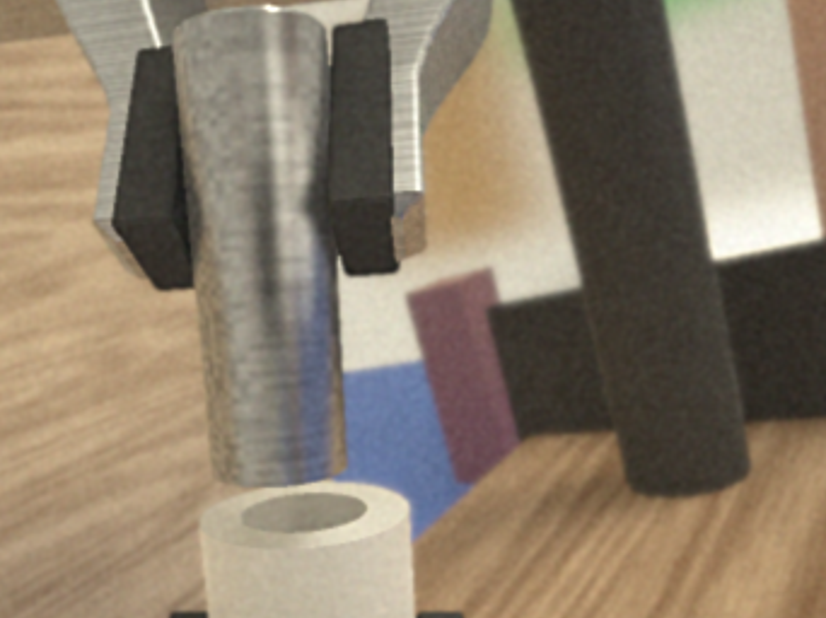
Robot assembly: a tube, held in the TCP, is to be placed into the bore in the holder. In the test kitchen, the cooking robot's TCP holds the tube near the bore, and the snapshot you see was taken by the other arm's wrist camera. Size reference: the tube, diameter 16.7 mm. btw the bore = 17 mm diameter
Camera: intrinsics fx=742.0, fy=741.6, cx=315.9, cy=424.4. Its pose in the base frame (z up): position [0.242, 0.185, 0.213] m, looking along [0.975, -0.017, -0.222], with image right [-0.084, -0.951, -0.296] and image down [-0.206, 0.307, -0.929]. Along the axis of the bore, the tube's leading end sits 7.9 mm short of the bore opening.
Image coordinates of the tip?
(279, 467)
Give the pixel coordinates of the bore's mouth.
(303, 511)
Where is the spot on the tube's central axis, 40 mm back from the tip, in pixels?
(255, 119)
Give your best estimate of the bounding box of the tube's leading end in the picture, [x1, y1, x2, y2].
[210, 450, 347, 488]
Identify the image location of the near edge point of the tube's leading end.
(280, 487)
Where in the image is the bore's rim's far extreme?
(301, 493)
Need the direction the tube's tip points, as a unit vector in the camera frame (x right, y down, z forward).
[0.06, 0.98, 0.21]
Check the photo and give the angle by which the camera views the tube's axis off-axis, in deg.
75 degrees
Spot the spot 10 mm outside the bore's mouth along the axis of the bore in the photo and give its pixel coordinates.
(298, 437)
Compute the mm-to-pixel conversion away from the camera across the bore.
2.3
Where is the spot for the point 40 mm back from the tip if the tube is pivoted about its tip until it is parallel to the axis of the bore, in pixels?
(250, 121)
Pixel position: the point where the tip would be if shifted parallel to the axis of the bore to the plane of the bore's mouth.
(284, 529)
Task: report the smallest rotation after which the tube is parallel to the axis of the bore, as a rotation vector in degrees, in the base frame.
[-1, 1, 0]
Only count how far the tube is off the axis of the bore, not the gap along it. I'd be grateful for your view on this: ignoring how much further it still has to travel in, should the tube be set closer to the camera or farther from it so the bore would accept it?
farther
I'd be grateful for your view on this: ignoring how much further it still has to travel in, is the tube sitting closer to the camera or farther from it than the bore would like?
closer
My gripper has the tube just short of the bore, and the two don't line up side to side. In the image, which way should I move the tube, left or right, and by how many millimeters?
Right, 2.6 mm
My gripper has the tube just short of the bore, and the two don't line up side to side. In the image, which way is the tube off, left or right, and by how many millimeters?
Left, 2.6 mm
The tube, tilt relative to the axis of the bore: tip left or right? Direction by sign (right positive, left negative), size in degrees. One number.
-1
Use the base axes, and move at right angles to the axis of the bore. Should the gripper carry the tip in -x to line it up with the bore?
No
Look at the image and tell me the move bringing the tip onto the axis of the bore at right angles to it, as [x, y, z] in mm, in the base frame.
[6.8, -2.7, -0.8]
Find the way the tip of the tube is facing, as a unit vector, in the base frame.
[0.00, 0.24, -0.97]
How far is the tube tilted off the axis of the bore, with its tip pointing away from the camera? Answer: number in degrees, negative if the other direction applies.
1
